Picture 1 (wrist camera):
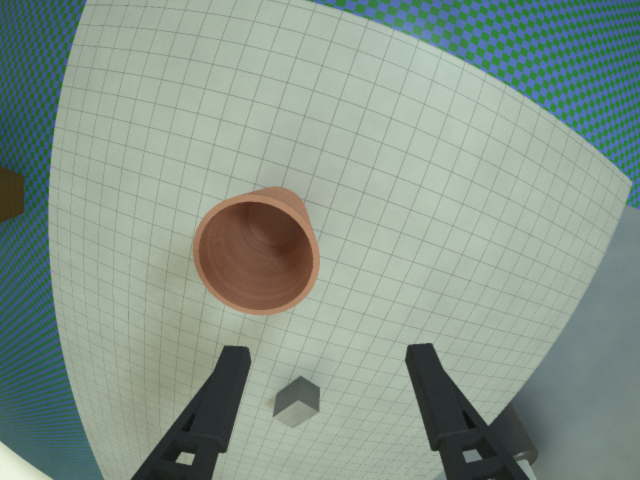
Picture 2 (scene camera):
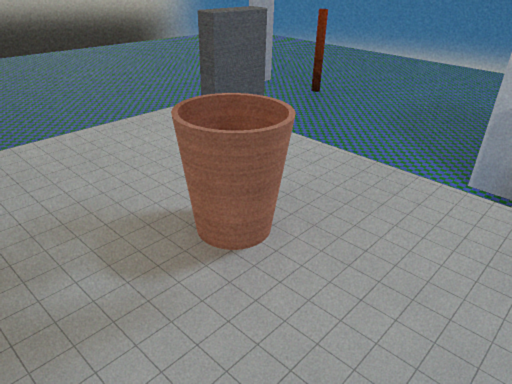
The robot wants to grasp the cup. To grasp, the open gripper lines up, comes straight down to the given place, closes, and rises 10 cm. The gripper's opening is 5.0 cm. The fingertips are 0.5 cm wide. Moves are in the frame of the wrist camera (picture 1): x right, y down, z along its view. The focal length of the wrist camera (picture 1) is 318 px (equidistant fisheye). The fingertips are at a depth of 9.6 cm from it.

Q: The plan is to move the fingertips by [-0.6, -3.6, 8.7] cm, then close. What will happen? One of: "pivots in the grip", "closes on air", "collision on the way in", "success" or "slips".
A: success

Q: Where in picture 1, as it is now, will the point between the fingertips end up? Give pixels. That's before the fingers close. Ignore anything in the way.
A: [314, 240]

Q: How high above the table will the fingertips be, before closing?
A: 5.6 cm

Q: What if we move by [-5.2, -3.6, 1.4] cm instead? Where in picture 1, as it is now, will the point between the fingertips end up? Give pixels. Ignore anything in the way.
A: [185, 241]

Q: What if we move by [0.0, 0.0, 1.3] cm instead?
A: [327, 342]

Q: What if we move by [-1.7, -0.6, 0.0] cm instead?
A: [275, 336]

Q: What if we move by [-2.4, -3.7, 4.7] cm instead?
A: [271, 239]
